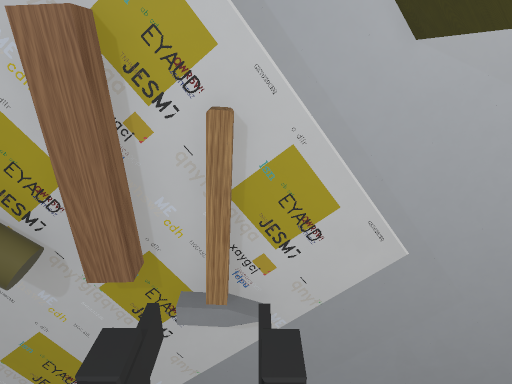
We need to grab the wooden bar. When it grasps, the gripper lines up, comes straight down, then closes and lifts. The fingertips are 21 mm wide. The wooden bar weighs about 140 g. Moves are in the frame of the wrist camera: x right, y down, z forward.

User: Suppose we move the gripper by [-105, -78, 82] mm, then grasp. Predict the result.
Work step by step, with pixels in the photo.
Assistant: Open fingertips: [54, 170] and [117, 171]
Their height above the table: 21 mm
Way in: clear.
The fingers overlap it by 7 mm from their tips.
Width at the pads: 39 mm
Once gripped, the pads press on it head-on.
Weight: about 140 g
Center of mass: [89, 161], 5 mm horizontally from the middle of where it's gripped
The pads can hold that.
Answer: It's held firmly, and lifts cleanly.

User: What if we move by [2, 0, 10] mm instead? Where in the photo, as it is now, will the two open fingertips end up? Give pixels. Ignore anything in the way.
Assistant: [172, 310] and [263, 311]

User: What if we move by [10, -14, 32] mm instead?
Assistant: [195, 272] and [275, 273]
